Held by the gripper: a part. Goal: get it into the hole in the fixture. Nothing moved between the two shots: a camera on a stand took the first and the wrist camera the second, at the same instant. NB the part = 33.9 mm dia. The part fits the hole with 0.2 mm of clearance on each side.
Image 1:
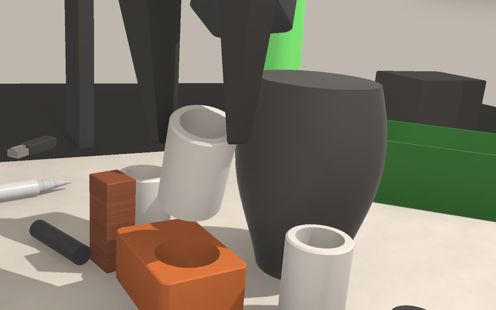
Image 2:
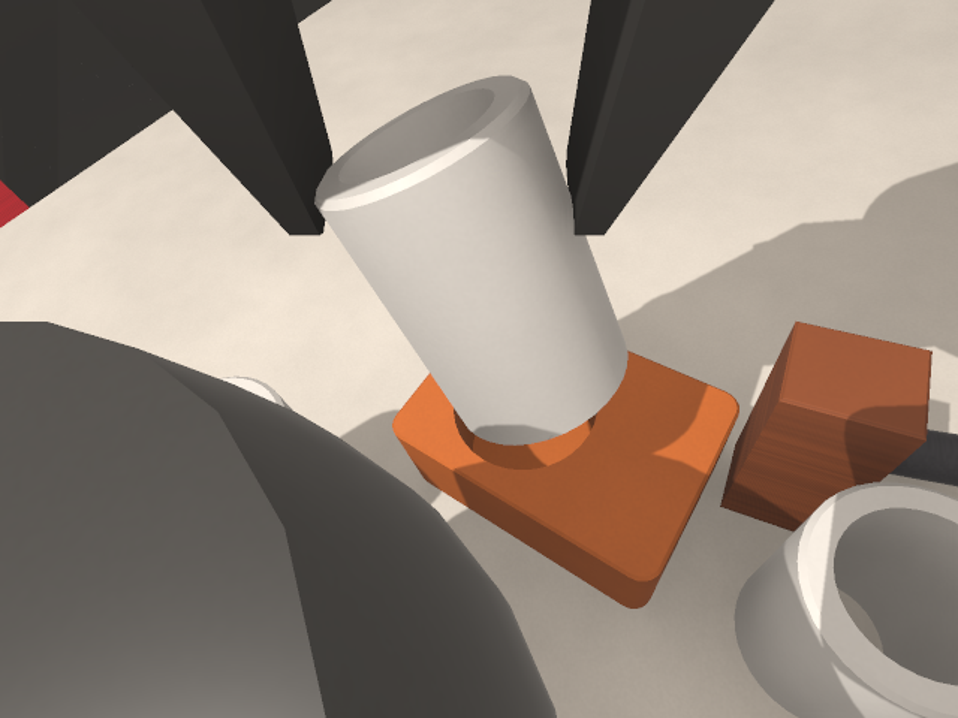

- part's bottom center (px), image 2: [538, 373]
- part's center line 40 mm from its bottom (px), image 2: [442, 188]
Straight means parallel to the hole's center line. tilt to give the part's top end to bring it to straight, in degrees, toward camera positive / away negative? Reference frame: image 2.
+17.0°
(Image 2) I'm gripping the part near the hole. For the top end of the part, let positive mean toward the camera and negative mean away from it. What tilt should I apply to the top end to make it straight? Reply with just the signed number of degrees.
17.0
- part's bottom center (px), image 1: [189, 198]
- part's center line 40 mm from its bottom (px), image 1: [202, 137]
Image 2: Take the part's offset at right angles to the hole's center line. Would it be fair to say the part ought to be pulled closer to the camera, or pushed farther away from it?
pushed
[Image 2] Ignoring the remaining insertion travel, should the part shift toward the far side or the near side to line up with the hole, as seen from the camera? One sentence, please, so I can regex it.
It should shift toward the far side.
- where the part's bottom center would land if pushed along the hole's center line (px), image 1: [187, 243]
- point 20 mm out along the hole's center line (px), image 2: [514, 355]
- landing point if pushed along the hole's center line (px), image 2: [547, 434]
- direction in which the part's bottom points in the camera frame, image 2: [0.42, 0.70, 0.58]
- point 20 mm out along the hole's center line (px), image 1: [189, 216]
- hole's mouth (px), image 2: [524, 402]
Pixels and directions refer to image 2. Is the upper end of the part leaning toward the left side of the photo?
Yes
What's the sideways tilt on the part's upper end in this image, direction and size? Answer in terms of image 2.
Left, 13.9°
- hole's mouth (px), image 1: [187, 252]
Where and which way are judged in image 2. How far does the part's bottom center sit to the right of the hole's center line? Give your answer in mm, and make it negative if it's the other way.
4.0
